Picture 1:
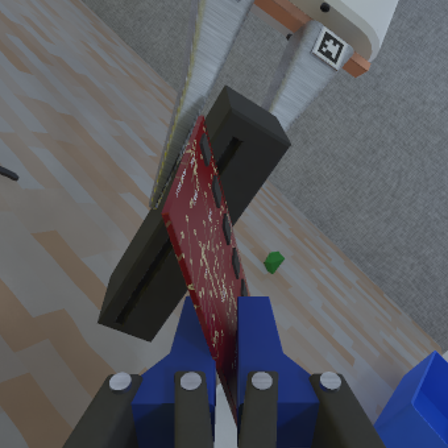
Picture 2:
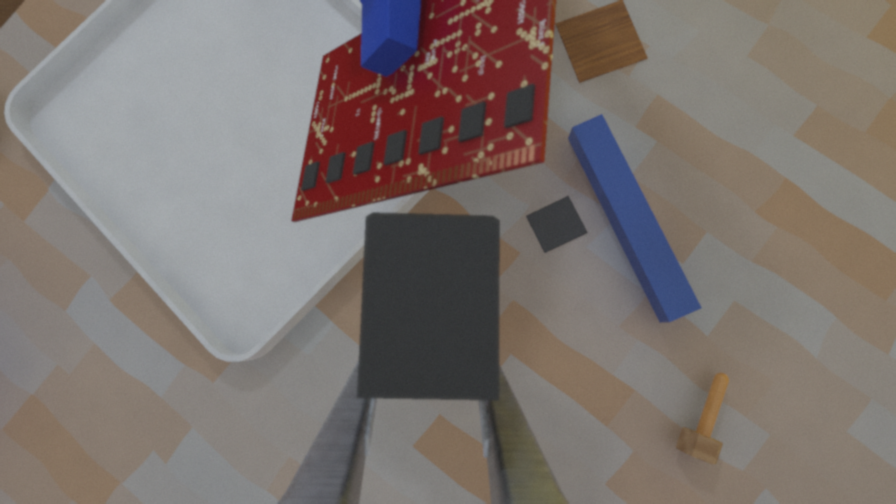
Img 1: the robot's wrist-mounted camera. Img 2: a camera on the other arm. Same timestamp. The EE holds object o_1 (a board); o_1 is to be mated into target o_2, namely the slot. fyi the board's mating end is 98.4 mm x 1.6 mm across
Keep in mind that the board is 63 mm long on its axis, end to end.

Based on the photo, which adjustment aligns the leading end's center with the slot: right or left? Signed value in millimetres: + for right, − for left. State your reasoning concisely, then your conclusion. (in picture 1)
Leading end at (234, 242), slot at (171, 242)
Gap along the axis ≈ 13.6 mm
Pushed straight in, it lands at (231, 224)
Its miss has a component of 60.6 px right
Scale that way ≈ 2.49 px/mm
Offset = 60.6 / 2.49 = 24.3 mm
Answer: -24.3
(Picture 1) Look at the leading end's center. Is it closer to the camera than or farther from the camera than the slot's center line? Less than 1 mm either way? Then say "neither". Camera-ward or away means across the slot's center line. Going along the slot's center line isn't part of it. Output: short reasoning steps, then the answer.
Picture 1: leading end at (234, 242), slot at (171, 242)
Picture 2: leading end at (389, 198), slot at (448, 261)
Let g be the gap along the axis, d the offset away from picture 1's camera, and s the offset to the right in picture 1
s ≈ 24.3 mm
In picture 1 it looks -1.8 mm out along the axis: 0.54 g + 0.83 d - 0.11 s = -1.8
In picture 2 it looks 16.7 mm out along the axis: 0.99 g - 0.14 d + 0.09 s = 16.7
Solving: g = 13.6 mm, d = -7.8 mm
Answer: Closer
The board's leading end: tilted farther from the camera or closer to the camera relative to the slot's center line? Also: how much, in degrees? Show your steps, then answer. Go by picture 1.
If it were straight, the board would be seen about 33° from end-on
It's seen about 34° from end-on
Its back end leans 34 - 33 = 1° farther from the camera, so its leading end points closer to the camera
Answer: 1° closer
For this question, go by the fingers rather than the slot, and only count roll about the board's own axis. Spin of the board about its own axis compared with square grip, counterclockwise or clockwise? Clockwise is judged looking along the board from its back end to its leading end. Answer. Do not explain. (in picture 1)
Counterclockwise
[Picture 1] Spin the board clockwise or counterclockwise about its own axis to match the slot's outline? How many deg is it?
45° clockwise
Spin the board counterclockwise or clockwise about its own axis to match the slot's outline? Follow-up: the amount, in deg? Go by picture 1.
45° clockwise
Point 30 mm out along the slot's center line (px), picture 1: (167, 289)
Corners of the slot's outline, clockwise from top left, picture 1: (232, 138), (241, 143), (122, 324), (115, 321)
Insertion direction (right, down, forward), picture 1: [-0.10, -0.51, 0.86]
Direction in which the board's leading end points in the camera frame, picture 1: [0.02, -0.51, 0.86]
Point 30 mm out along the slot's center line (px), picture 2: (449, 166)
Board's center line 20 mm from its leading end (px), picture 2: (399, 131)
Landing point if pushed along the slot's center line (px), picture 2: (387, 247)
